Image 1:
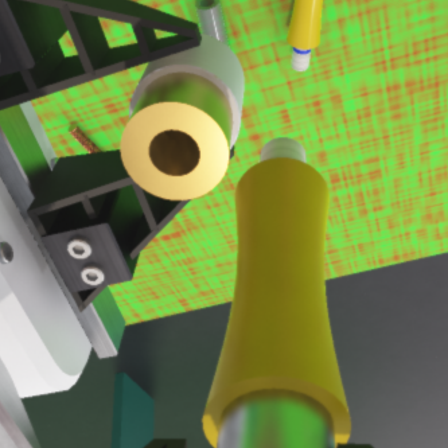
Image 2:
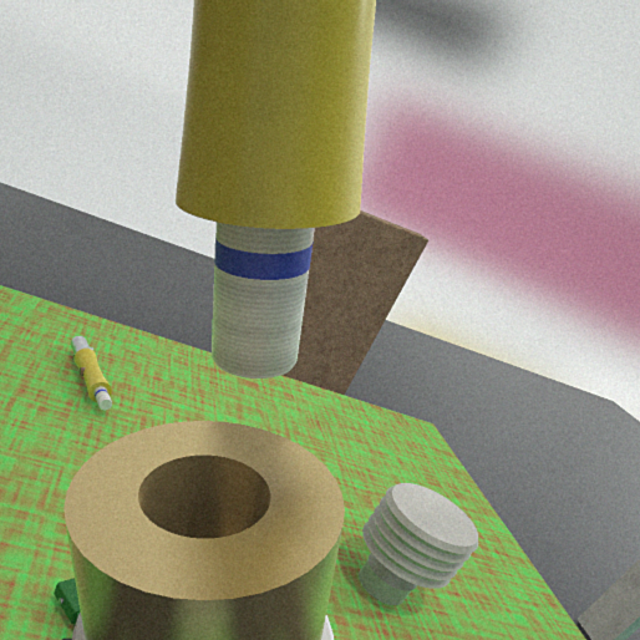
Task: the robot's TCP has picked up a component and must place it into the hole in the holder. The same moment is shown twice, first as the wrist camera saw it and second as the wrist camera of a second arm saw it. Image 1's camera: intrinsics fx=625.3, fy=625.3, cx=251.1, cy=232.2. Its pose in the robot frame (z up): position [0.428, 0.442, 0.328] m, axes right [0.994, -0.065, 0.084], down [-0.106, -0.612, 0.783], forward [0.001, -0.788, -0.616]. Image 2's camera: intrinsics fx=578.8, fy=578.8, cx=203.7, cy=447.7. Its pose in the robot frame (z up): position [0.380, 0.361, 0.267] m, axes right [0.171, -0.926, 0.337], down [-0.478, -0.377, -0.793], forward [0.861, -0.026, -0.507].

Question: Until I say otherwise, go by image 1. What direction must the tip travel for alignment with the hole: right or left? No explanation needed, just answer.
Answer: left
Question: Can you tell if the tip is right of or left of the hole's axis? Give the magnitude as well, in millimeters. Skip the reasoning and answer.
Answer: 20.2 mm right
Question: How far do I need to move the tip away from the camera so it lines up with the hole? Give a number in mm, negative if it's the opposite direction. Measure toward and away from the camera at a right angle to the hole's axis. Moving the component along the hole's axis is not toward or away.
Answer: 3.2
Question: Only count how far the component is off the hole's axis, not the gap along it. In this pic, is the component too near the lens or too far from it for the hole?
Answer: Too near
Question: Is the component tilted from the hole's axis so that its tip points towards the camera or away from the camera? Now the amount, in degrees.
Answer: 2° towards
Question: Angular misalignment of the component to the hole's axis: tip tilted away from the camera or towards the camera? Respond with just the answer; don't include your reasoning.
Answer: towards
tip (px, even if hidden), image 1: [282, 157]
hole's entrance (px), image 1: [174, 153]
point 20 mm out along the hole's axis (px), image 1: [158, 208]
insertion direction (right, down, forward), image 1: [0.03, -0.55, 0.83]
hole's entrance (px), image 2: [204, 492]
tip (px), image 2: [253, 358]
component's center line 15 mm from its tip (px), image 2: [267, 202]
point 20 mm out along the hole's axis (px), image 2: [207, 208]
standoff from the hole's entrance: 1.5 mm
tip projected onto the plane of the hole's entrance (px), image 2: [252, 372]
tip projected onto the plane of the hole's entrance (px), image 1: [282, 153]
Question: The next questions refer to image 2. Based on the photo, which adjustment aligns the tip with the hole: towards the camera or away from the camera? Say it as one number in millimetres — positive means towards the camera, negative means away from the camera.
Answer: 20.1
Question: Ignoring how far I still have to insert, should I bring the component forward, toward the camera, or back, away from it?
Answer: I should bring it forward.
